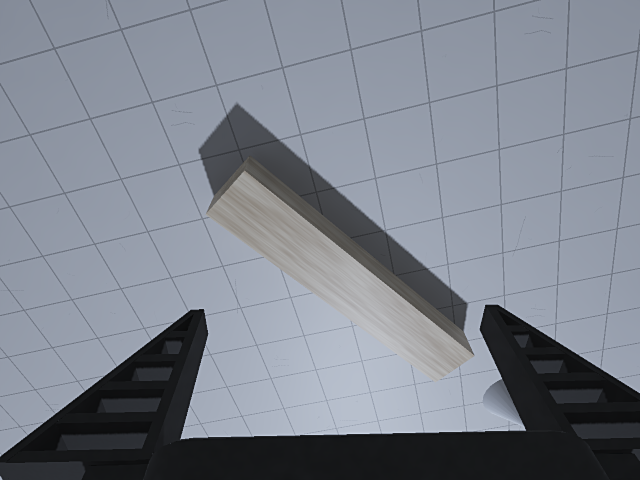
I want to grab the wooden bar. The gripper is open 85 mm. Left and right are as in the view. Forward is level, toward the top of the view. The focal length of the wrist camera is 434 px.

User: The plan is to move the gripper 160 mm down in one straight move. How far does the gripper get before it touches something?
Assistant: All the way

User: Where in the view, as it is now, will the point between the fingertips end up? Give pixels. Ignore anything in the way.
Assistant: [326, 151]

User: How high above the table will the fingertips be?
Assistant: 22 mm
